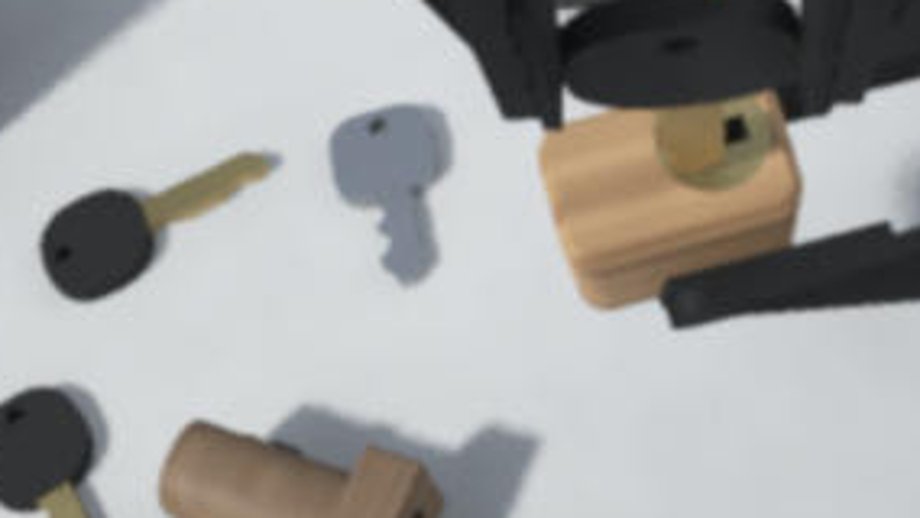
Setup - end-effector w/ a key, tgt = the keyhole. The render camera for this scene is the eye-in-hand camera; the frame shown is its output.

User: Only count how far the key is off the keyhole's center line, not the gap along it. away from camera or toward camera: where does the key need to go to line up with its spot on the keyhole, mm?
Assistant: away from camera, 3.5 mm
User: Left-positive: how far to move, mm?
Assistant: -3.0 mm
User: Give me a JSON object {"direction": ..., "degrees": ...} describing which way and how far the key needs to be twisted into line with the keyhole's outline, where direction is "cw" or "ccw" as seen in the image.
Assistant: {"direction": "ccw", "degrees": 10}
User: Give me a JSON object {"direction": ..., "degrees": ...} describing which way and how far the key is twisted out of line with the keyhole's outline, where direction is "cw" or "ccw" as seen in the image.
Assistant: {"direction": "cw", "degrees": 10}
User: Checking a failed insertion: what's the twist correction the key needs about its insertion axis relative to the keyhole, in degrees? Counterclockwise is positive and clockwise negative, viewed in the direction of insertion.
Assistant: 10°
